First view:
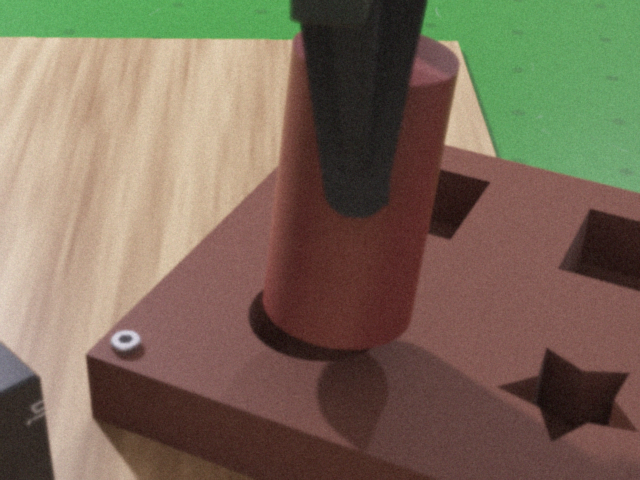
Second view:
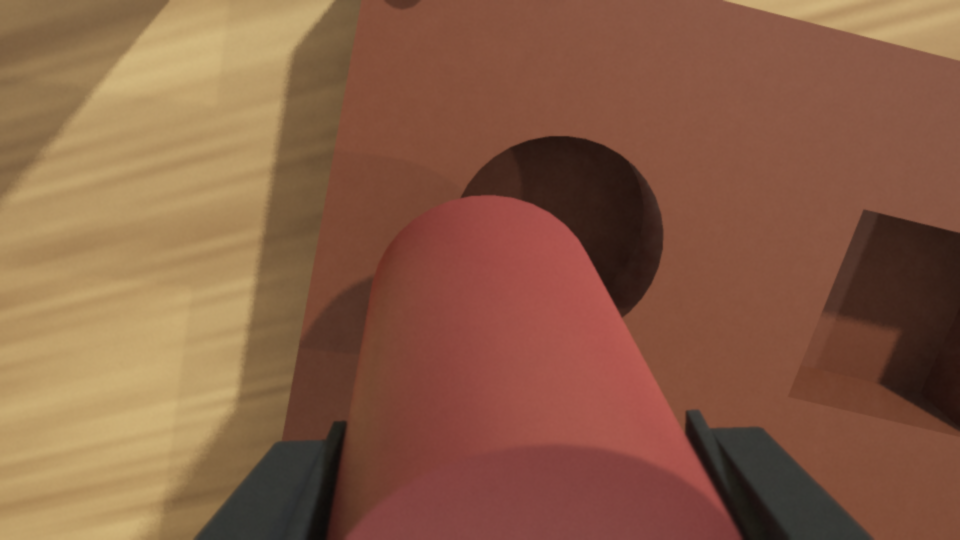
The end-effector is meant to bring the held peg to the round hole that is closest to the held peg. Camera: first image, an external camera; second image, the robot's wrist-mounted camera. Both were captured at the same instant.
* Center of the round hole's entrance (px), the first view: [319, 315]
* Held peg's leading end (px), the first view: [337, 305]
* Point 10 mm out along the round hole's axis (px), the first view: [320, 274]
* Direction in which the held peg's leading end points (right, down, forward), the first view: [-0.12, 0.86, 0.50]
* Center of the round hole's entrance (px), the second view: [556, 242]
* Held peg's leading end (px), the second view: [484, 304]
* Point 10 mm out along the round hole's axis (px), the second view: [562, 264]
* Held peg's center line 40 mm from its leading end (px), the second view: [519, 523]
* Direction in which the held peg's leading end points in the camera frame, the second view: [-0.05, -0.38, 0.92]
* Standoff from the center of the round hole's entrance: 10.3 mm
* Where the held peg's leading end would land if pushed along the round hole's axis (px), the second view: [485, 278]
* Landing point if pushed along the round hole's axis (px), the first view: [335, 348]

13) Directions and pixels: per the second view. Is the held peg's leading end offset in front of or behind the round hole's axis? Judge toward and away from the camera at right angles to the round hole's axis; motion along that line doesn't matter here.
Behind

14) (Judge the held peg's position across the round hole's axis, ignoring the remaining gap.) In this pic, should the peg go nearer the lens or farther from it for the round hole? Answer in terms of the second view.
Nearer

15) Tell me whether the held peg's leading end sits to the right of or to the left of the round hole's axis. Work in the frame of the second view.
Left

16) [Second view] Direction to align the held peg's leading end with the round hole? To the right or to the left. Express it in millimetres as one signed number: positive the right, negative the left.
9.8

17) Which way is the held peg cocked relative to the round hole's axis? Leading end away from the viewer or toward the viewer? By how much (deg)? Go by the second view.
Toward, 5 degrees

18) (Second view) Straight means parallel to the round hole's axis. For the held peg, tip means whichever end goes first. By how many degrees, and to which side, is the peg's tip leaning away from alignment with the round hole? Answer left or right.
4 degrees, left

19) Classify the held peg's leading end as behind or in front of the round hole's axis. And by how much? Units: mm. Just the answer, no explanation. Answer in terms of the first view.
In front, 10.1 mm

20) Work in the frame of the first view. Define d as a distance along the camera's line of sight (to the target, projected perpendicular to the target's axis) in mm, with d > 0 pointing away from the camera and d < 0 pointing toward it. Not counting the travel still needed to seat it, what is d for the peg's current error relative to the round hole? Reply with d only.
-10.1
